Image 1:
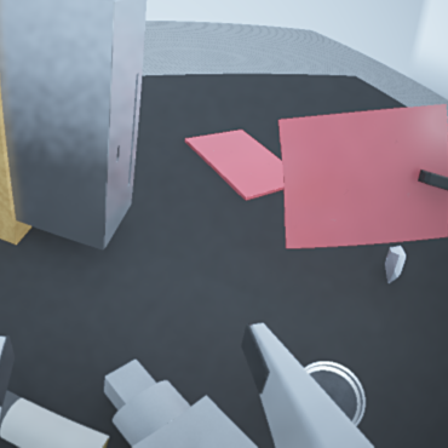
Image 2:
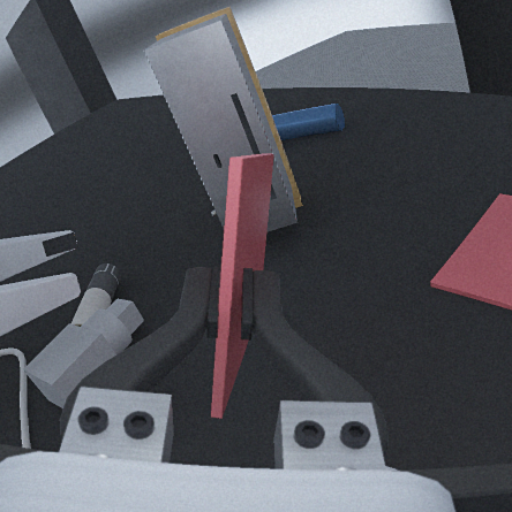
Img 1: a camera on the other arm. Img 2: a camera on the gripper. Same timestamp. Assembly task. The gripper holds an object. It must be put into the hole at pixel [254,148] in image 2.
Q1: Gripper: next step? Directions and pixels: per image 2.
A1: Tilt the object's tail end 6.3° right and 19.3° away from the camera, pivoting on its leading end. Twist it 23.5° counterclockwise, as seen from its tail end. Shift the object 2.4 mm left and 8.1 mm toward the camera. Then guide it straight in.
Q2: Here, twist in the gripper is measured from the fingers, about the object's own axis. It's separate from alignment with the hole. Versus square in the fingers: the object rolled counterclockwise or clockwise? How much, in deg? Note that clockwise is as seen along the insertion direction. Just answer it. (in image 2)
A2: 1.4° clockwise
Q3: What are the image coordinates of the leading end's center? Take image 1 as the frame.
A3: (283, 185)
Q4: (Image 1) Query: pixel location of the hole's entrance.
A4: (133, 133)
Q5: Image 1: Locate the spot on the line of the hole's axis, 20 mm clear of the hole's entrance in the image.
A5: (171, 142)
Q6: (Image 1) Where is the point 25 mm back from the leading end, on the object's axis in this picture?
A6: (333, 181)
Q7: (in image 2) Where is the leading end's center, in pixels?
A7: (263, 233)
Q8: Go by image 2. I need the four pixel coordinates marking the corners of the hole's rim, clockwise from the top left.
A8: (230, 95), (236, 92), (277, 198), (271, 200)
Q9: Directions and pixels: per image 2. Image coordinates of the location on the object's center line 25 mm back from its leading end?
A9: (256, 245)
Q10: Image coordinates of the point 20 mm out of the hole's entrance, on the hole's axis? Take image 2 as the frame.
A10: (255, 161)
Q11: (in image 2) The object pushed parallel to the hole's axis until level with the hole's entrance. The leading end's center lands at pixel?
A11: (259, 162)
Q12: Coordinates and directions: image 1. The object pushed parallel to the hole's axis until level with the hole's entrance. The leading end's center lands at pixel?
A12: (131, 148)
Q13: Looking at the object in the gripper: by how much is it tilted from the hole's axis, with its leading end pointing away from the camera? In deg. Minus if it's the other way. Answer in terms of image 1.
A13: 10.8
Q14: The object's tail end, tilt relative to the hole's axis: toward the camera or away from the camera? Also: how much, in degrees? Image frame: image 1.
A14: 10.8° toward
